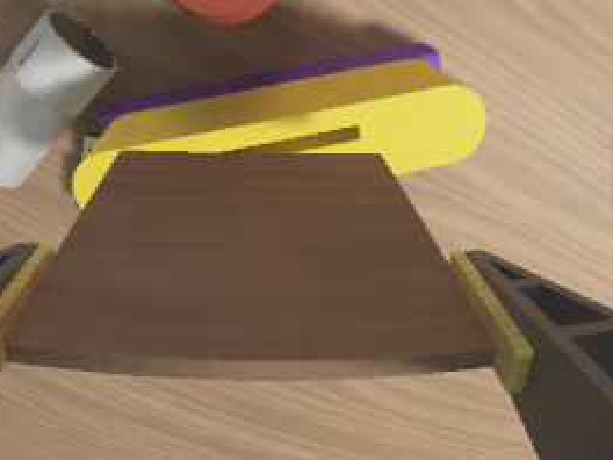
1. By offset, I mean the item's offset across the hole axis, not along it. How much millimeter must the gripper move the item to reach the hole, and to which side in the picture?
2 mm to the left
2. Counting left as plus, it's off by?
-2 mm
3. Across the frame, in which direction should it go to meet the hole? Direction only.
left
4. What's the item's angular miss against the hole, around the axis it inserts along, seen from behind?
12 degrees clockwise
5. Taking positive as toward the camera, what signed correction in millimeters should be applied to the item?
-5 mm
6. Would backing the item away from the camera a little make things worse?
No
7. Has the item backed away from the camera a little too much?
No
